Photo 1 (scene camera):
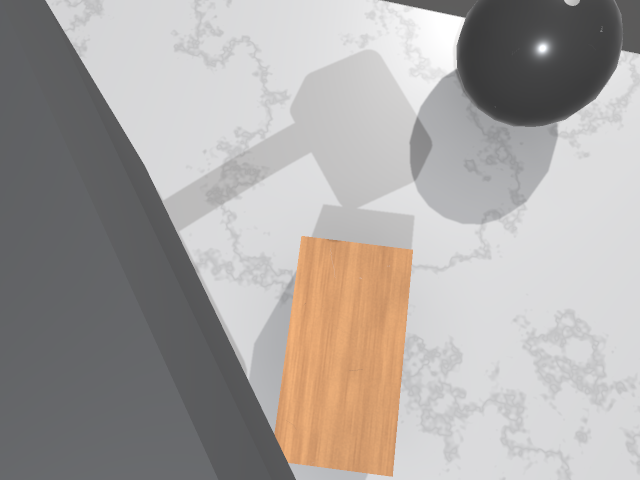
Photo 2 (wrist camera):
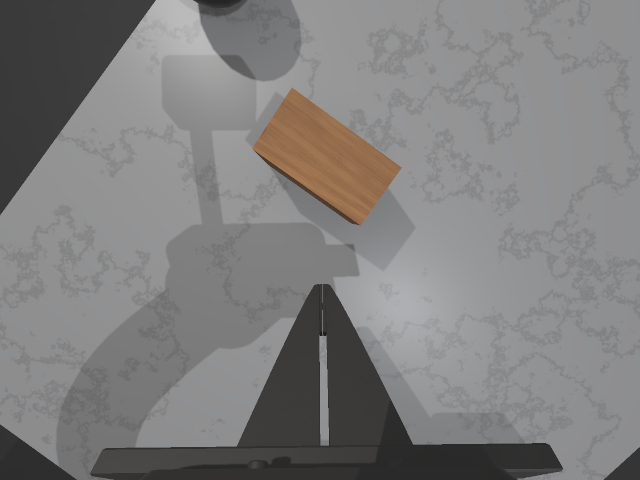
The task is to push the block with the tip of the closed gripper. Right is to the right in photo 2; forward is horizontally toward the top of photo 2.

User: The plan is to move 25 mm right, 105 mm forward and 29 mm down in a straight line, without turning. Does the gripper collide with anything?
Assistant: Yes.
